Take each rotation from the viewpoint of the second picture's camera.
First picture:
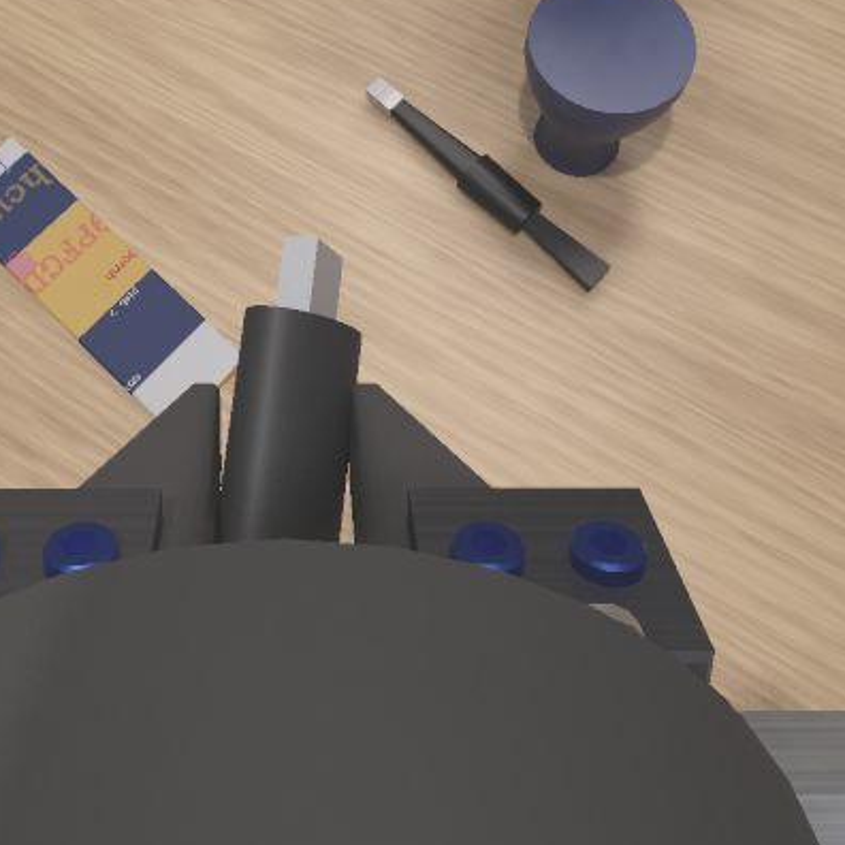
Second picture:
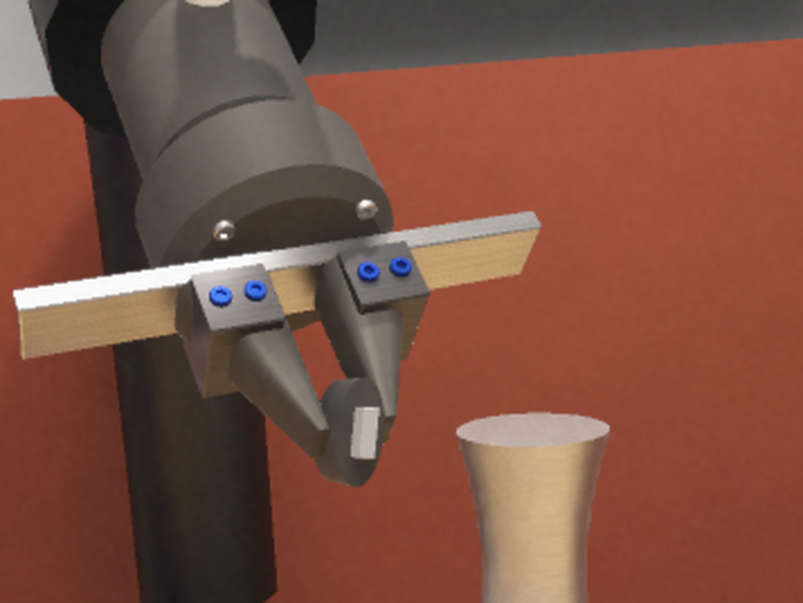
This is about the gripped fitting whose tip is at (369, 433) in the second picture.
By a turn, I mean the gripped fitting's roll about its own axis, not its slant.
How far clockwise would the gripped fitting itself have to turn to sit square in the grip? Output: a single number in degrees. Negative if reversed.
-16
